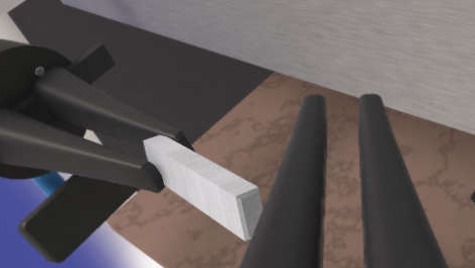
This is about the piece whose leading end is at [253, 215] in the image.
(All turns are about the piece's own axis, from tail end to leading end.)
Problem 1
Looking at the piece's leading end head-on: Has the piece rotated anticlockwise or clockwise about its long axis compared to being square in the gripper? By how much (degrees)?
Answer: Clockwise, 20°
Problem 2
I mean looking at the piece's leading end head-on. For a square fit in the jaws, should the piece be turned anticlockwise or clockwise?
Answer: Anticlockwise
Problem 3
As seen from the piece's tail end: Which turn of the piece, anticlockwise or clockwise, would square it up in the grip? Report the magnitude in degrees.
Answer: Clockwise, 20°
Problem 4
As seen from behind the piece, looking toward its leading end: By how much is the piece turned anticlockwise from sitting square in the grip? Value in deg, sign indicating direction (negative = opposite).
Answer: 20
